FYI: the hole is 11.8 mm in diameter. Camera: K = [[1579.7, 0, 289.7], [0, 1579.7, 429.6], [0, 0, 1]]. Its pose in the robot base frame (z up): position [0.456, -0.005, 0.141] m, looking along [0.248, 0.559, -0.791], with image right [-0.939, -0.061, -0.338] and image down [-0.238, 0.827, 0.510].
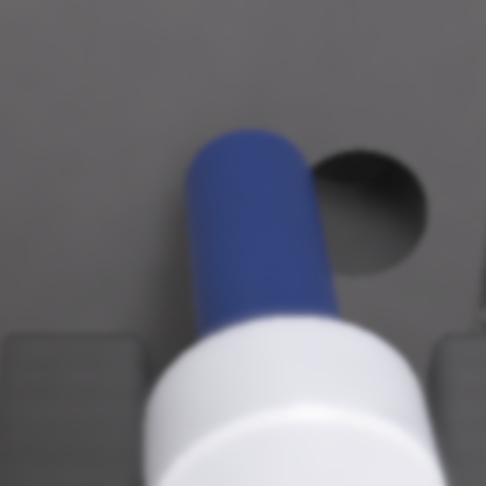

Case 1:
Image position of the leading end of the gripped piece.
[248, 185]
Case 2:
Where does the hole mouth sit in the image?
[358, 214]
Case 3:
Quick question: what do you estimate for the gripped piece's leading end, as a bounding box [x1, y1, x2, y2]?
[184, 128, 311, 238]
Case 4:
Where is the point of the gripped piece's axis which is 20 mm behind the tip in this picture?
[270, 336]
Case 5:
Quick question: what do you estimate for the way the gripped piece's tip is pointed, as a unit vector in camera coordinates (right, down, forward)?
[-0.10, -0.66, 0.75]
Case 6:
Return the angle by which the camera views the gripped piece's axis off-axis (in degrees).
33
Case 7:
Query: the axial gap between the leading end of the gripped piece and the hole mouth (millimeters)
2
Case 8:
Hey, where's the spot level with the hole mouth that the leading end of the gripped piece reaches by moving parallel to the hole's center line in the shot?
[248, 174]
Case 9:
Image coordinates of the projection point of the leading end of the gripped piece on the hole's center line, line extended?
[359, 225]
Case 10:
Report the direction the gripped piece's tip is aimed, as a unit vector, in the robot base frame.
[0.44, -0.12, -0.89]
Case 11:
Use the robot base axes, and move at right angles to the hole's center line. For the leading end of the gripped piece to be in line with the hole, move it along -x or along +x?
-x
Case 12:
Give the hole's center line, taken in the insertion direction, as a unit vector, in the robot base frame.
[0.36, 0.00, -0.93]
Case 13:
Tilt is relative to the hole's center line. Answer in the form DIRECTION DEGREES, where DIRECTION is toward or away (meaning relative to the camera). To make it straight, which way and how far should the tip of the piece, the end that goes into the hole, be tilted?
away 8
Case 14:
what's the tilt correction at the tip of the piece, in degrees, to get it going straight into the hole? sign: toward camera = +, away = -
-8°
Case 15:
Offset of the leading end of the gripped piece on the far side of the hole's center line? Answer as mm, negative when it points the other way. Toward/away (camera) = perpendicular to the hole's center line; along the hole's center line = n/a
-4
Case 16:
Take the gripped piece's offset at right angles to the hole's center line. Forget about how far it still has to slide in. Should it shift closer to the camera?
No
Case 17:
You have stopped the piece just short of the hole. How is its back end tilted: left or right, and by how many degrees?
Right, 4°
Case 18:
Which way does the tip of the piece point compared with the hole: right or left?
Left
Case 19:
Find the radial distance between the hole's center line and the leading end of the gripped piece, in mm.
10
